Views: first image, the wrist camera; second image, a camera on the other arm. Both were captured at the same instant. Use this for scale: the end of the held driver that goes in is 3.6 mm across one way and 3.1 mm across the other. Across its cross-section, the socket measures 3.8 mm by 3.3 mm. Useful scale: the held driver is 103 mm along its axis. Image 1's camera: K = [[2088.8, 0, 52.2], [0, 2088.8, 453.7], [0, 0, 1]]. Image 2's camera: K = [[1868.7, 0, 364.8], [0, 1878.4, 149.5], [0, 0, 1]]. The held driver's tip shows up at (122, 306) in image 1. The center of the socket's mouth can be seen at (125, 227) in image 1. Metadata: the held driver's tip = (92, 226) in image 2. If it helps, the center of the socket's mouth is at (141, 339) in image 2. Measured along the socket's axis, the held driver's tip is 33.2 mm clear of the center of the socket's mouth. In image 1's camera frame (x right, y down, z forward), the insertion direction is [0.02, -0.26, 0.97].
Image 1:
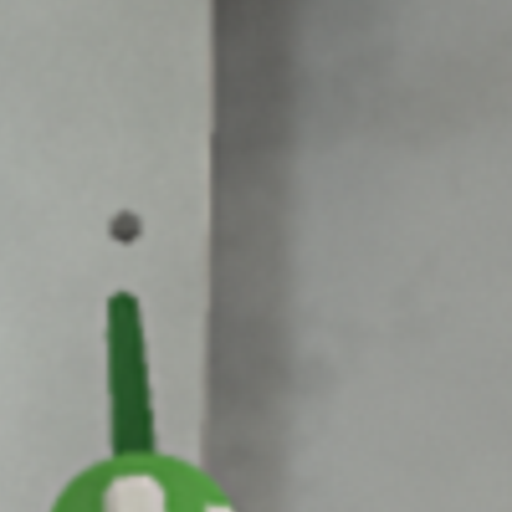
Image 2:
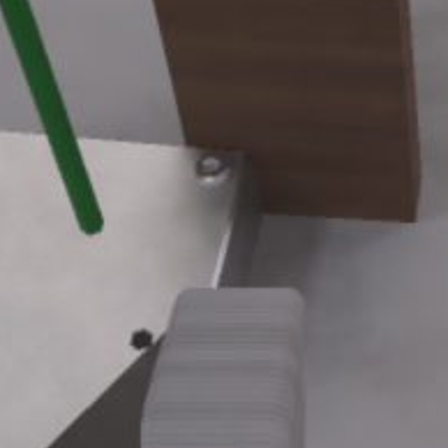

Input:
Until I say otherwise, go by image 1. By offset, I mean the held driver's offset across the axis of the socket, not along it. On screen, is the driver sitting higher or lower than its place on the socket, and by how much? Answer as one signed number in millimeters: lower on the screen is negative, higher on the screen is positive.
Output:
-2.7 mm
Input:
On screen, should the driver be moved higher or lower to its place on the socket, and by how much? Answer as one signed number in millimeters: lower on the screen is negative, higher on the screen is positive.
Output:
+2.7 mm
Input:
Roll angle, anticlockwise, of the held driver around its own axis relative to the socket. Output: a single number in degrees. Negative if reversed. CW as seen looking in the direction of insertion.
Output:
-0.3
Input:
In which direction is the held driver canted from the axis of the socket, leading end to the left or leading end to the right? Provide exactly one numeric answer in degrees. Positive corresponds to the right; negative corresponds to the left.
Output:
-0.3
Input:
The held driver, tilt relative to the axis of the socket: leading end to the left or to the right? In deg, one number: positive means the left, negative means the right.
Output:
0.3
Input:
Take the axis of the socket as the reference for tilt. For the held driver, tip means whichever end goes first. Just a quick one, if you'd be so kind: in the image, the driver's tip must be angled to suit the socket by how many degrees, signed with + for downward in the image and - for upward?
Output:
+3.3°
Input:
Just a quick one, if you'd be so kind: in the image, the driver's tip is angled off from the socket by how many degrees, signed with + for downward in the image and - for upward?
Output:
-3.3°
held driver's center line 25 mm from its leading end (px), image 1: (128, 377)
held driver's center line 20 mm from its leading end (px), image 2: (63, 144)
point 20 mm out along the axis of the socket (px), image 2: (119, 265)
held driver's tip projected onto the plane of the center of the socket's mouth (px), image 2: (131, 353)
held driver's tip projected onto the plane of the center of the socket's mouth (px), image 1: (117, 250)
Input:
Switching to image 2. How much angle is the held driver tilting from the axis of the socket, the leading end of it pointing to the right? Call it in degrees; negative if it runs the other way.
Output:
1.3
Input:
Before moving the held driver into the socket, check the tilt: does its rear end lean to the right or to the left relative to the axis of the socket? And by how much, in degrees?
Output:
1.3° left
